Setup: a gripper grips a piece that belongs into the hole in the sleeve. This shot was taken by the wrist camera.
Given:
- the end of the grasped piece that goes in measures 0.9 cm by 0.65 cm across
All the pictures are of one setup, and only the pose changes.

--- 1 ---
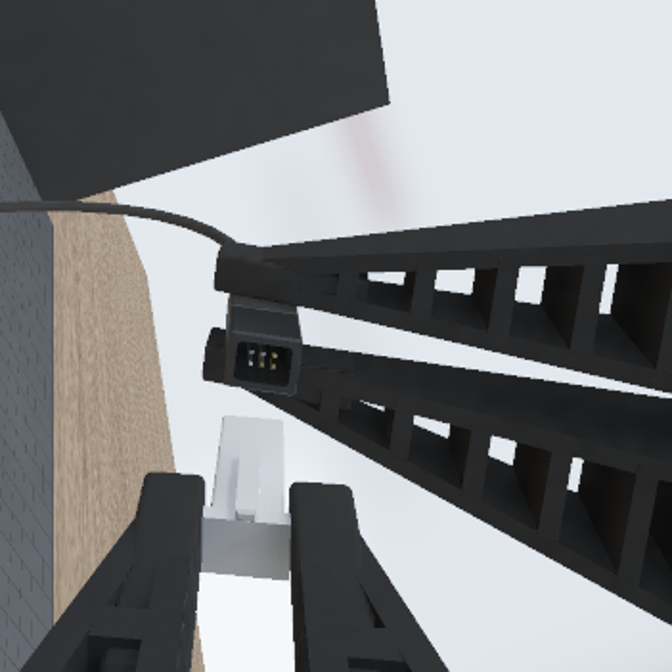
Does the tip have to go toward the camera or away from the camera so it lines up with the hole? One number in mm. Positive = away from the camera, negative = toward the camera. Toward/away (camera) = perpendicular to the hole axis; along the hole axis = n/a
-1.0
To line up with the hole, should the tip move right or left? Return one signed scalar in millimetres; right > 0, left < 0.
2.1
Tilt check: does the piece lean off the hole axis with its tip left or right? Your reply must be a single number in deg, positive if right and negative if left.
3

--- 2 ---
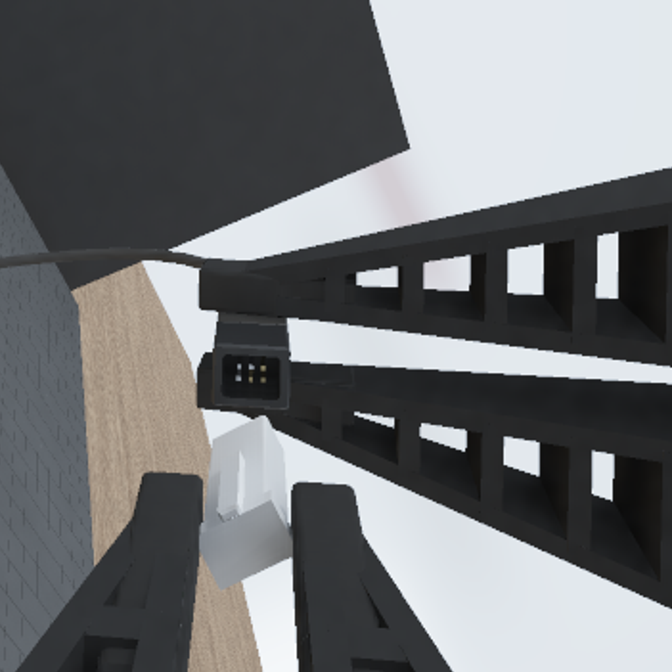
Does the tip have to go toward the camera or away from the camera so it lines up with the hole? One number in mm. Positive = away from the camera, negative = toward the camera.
-4.7
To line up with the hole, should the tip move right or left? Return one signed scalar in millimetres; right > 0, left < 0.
0.2
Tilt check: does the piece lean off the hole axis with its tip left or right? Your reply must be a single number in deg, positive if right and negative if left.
0
